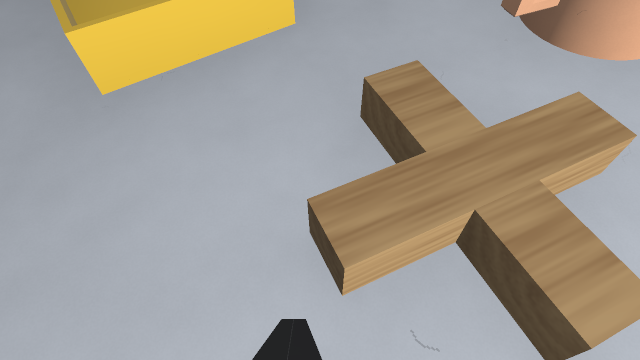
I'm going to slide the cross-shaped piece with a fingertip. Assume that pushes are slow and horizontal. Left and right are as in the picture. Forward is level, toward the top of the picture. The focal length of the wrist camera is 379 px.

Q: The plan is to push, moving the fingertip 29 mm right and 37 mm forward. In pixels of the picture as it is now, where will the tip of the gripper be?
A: [378, 222]

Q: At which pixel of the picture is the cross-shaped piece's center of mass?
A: [471, 184]

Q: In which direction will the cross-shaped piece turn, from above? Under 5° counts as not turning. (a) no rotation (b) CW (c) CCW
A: b
